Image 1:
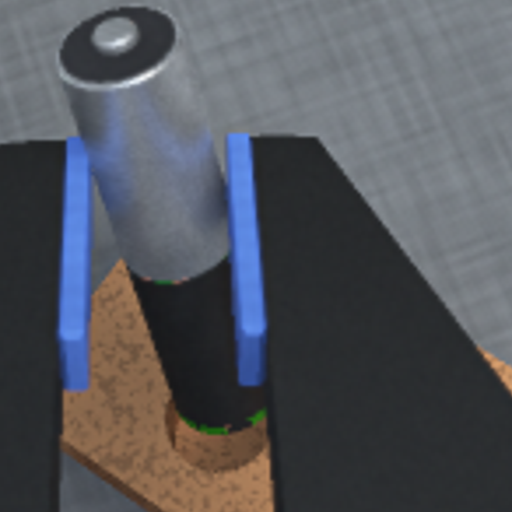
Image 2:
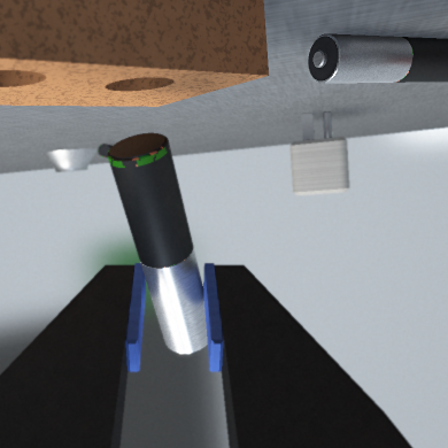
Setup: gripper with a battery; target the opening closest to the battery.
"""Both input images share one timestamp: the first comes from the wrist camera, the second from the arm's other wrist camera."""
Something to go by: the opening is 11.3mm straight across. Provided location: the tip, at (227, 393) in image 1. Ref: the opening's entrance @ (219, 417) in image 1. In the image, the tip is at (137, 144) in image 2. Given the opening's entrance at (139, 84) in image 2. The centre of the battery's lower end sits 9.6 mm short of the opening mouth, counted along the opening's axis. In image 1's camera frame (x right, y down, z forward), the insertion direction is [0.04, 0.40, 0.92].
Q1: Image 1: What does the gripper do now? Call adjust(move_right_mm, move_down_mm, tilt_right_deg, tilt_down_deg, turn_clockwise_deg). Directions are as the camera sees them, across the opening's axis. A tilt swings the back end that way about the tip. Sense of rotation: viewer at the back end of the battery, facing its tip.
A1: adjust(-1.4, 0.1, 9, 25, 0)
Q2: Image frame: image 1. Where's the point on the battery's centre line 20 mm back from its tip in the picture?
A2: (183, 252)
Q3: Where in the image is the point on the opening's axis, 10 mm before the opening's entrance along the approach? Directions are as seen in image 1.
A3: (213, 393)
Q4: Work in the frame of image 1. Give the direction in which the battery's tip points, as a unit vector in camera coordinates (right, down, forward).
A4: [0.18, 0.74, 0.65]
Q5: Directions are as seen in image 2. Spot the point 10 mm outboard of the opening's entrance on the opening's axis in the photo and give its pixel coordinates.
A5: (145, 146)
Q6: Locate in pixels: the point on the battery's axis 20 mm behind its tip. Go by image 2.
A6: (163, 243)
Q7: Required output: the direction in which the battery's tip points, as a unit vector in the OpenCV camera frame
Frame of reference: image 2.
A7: [-0.21, -0.83, -0.51]
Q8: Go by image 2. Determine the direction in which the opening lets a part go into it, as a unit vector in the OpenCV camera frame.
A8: [-0.09, -0.99, -0.10]
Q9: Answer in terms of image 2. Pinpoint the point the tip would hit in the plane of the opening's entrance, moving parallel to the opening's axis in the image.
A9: (131, 85)
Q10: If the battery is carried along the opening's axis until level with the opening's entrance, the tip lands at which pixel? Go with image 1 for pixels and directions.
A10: (233, 416)
